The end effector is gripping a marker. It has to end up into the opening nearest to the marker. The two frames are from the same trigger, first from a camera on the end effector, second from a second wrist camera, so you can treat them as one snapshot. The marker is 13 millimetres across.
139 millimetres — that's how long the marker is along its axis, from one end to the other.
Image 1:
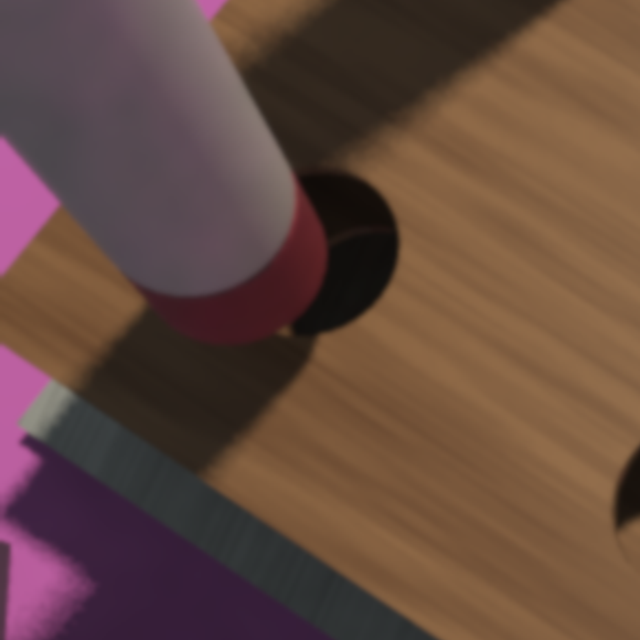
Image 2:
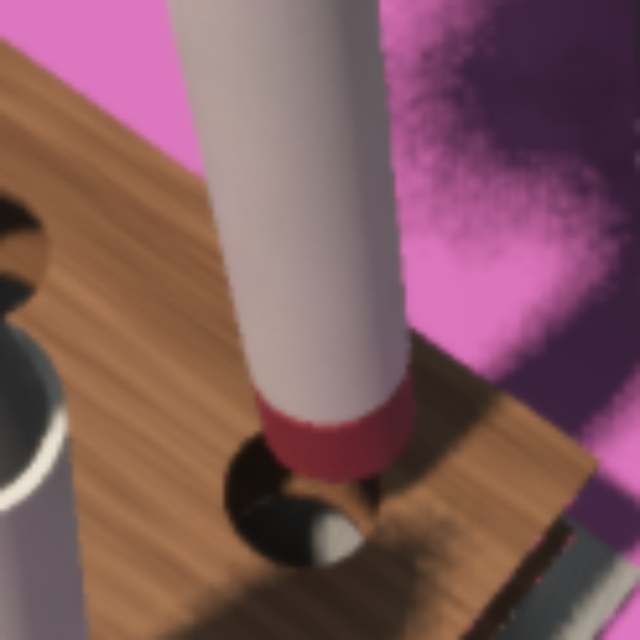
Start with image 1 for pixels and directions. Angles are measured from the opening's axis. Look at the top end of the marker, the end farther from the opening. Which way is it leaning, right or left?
Right
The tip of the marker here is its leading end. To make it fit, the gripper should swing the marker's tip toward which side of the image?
Right
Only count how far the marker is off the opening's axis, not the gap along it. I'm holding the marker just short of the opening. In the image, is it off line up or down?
down
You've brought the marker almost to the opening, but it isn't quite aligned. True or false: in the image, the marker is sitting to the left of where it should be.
True
